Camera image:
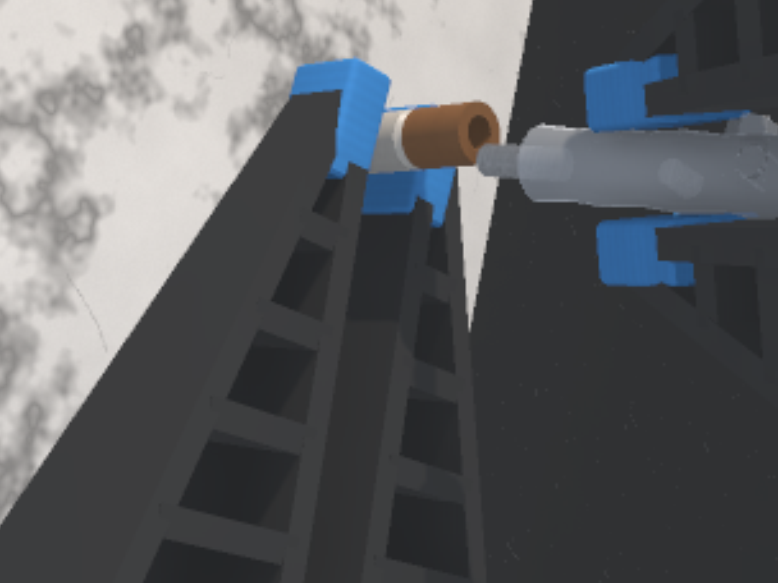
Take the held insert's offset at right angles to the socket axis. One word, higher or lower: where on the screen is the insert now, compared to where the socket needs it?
lower
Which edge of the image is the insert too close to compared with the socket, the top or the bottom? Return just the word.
bottom
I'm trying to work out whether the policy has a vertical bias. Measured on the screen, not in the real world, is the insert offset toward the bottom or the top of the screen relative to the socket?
Bottom
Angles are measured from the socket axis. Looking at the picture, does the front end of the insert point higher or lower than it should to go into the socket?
higher
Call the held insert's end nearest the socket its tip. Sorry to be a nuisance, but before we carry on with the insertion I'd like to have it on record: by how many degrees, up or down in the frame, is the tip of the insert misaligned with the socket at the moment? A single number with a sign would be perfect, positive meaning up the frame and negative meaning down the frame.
+6°
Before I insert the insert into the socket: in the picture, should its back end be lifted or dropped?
Lifted
